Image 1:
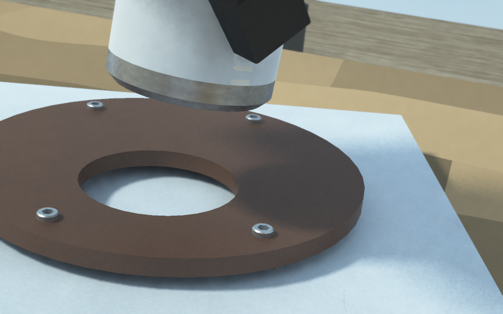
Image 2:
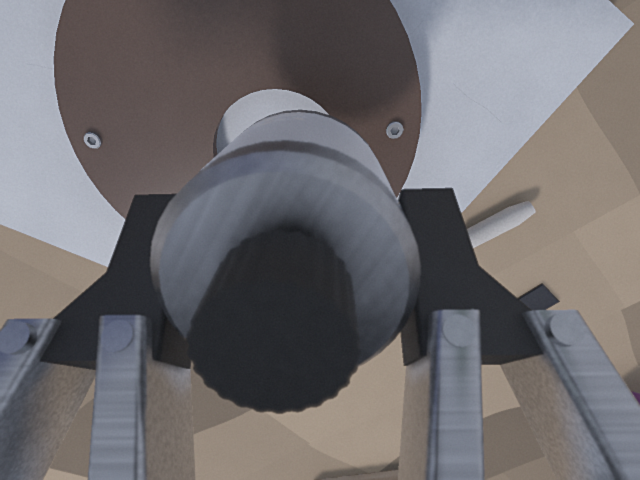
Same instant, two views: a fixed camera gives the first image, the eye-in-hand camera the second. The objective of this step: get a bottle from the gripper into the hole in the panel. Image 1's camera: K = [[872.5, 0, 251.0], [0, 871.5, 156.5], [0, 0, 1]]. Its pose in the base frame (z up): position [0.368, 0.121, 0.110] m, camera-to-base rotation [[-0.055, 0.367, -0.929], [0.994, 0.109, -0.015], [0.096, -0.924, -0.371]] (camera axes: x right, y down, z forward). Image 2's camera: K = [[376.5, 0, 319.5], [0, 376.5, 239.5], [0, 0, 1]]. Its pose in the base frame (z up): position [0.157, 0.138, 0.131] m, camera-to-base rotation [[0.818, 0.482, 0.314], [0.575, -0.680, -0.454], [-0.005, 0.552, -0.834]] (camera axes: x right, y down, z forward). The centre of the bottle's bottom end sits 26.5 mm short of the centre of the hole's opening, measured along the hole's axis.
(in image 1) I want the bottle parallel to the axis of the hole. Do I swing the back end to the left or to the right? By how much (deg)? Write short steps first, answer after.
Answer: Leading end at (188,88)
10 mm back along its center line: (195,46)
If it were straight, that would be at (191,46)
The difference has a component of 4.8 px to the right
At about 4.42 px/mm, that's 4.8 / 4.42 = 1.1 mm
Its back end leans asin(1.1 / 10) = 6° that way, so its leading end points to the left
Answer: left, 6°

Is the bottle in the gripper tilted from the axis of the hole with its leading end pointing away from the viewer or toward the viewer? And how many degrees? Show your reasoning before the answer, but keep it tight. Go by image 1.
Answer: If it were straight, the bottle would be seen about 72° from end-on
It's seen about 77° from end-on
Its back end leans 77 - 72 = 5° away from the viewer, so its leading end points toward the viewer
Answer: toward, 5°

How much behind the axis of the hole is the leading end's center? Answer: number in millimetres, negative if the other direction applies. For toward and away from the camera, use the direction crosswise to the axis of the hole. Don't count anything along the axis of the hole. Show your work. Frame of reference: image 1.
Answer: Image 1: leading end at (188,88), hole at (159,180)
Image 2: leading end at (302,192), hole at (278,157)
Let g be the gap along the axis, d the offset away from image 1's camera, and s the offset to the right in image 1
s ≈ 5.4 mm
In image 1 it looks 21.6 mm out along the axis: 0.92 g + 0.4 d - 0.01 s = 21.6
In image 2 it looks 7.4 mm across the axis (right is positive): -0.98 d + 0.2 s = 7.4
Solving: g = 26.3 mm, d = -6.4 mm
Answer: -6.4

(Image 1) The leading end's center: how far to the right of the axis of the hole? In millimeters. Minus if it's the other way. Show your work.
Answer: Leading end at (188,88), hole at (159,180)
Gap along the axis ≈ 26.5 mm
Pushed straight in, it lands at (180,192)
Its miss has a component of 22.1 px to the right
Scale that way ≈ 4.1 px/mm
Offset = 22.1 / 4.1 = 5.4 mm
Answer: 5.4

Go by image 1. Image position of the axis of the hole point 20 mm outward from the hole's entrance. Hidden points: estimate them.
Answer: (163,104)

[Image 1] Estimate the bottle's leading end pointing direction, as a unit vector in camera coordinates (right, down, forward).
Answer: [-0.20, 0.94, 0.29]

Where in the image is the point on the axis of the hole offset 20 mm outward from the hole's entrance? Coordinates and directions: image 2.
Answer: (271,186)

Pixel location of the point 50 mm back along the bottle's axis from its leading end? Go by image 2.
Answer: (278,323)

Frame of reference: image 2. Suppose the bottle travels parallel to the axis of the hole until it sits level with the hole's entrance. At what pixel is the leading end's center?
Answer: (305,152)

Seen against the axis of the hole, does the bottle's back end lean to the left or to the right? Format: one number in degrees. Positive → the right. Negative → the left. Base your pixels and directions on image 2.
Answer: -2

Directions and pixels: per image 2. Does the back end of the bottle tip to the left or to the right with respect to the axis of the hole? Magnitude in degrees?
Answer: left, 2°
